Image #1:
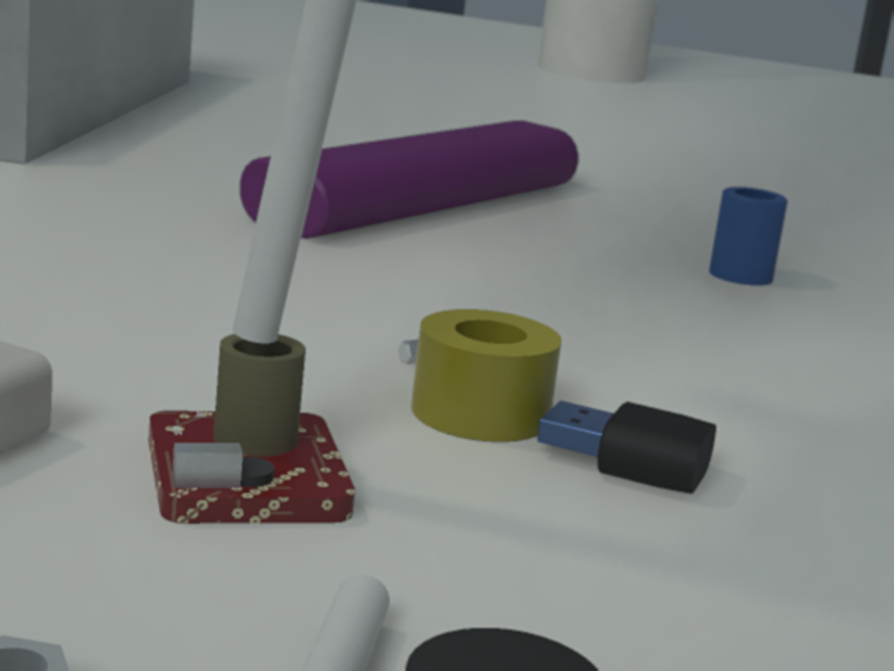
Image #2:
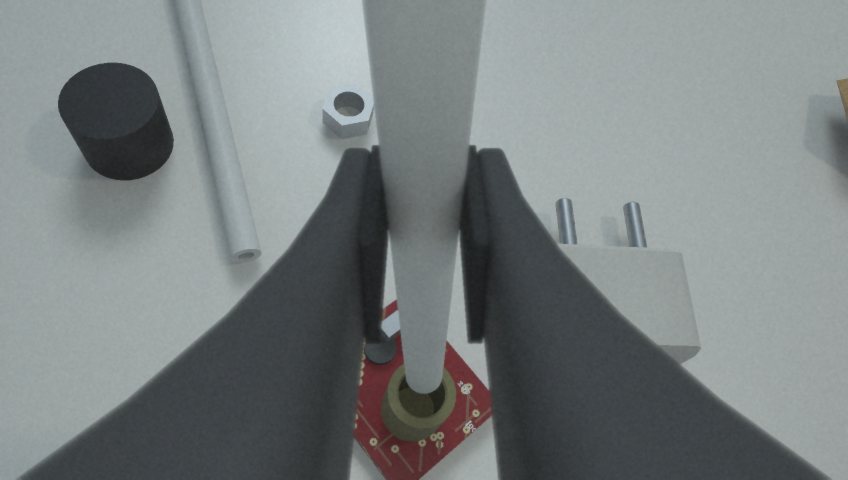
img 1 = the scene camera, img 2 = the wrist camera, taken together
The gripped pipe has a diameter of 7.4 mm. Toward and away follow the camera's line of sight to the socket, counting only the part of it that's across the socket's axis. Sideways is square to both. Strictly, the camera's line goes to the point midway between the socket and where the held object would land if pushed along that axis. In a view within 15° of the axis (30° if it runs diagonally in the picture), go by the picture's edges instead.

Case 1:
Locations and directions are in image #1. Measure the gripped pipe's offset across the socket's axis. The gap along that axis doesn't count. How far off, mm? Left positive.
1 mm

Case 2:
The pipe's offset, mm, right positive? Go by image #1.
-1 mm

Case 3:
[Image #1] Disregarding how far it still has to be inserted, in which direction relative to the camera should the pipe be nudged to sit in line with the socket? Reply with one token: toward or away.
away

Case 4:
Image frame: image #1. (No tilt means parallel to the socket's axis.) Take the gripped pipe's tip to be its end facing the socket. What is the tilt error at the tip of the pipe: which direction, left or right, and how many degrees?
Left, 8°

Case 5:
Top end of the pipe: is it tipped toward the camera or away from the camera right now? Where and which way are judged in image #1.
toward
